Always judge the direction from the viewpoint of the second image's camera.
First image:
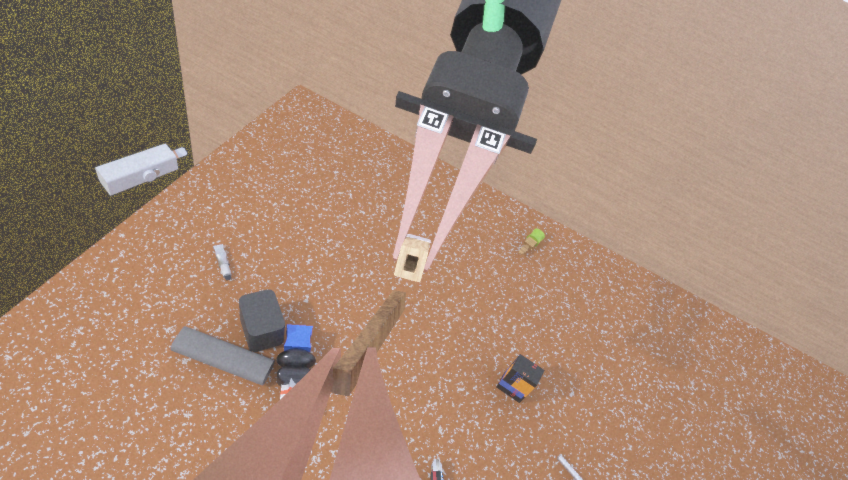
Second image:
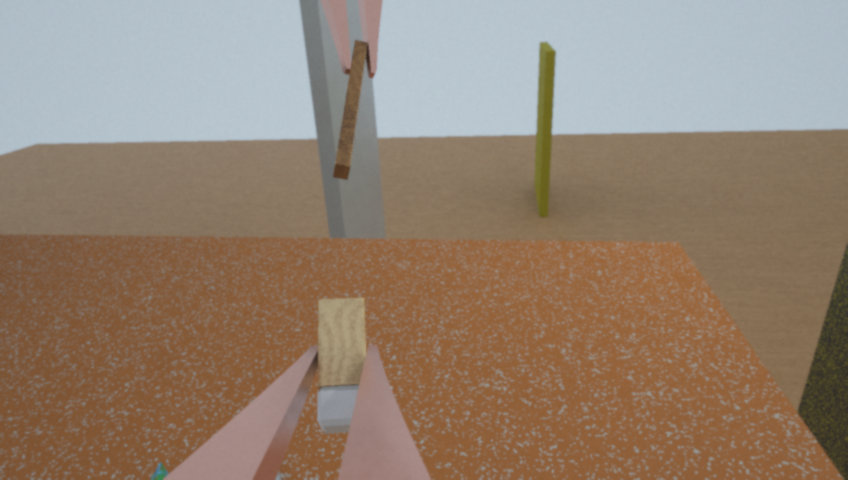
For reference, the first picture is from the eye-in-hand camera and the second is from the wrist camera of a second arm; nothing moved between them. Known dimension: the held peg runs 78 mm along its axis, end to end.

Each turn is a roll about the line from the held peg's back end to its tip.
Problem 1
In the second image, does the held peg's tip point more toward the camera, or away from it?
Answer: toward

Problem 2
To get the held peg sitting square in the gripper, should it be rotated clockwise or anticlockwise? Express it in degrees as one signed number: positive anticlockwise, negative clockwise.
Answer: -6

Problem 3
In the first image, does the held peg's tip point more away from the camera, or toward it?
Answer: away
